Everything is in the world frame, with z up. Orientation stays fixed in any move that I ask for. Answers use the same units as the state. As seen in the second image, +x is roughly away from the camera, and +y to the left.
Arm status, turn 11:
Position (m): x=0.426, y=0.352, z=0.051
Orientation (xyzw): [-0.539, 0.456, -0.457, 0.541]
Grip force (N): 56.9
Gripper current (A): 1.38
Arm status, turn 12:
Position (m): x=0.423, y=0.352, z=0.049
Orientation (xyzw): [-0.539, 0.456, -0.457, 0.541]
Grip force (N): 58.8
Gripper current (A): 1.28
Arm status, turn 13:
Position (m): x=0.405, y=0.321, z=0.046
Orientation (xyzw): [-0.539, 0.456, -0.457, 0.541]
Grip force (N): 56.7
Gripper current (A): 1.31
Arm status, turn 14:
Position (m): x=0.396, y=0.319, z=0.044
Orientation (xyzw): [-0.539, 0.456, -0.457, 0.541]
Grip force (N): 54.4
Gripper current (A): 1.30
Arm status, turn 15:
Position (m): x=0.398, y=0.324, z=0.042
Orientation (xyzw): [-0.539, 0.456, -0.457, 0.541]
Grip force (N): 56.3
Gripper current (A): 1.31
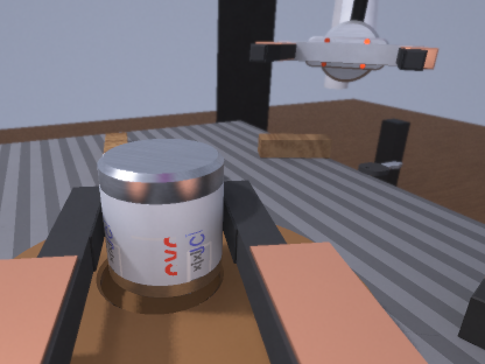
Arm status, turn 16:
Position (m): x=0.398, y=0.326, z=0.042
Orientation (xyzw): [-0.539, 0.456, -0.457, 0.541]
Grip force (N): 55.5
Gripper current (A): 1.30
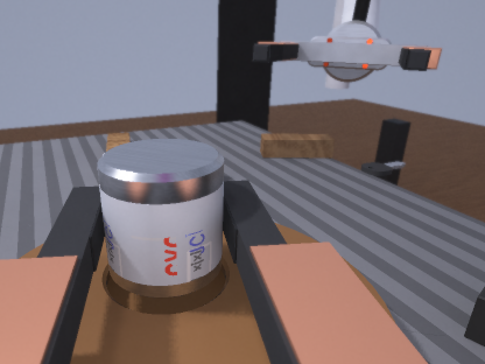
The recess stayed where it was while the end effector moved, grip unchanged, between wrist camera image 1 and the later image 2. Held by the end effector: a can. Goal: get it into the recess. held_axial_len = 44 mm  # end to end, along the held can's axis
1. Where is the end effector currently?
x=0.398, y=0.326, z=0.042

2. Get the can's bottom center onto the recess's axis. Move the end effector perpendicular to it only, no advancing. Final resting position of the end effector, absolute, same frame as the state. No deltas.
x=0.399, y=0.326, z=0.042

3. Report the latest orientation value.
[-0.539, 0.456, -0.457, 0.541]

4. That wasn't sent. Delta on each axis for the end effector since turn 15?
x=0.000, y=0.002, z=0.000
